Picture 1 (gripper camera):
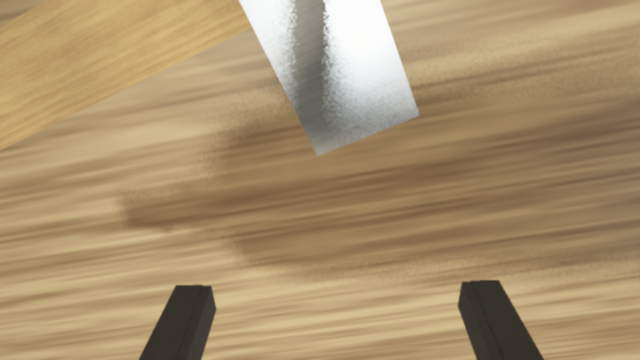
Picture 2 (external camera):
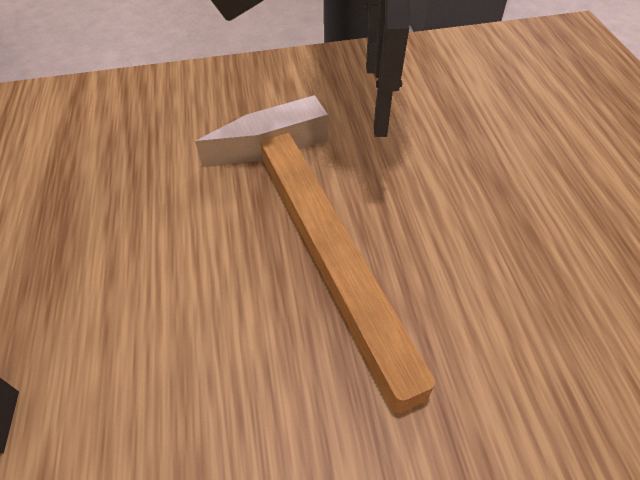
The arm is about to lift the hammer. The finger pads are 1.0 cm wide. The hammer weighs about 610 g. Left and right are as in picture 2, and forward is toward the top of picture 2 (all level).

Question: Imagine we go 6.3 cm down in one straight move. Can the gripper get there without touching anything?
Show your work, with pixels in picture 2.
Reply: Path of the gripper's tip: [375, 99] to [371, 155]
Height above the table: 3.9 cm to -2.4 cm
After 4.0 cm, a finger hits the table at [365, 110].
Answer: No
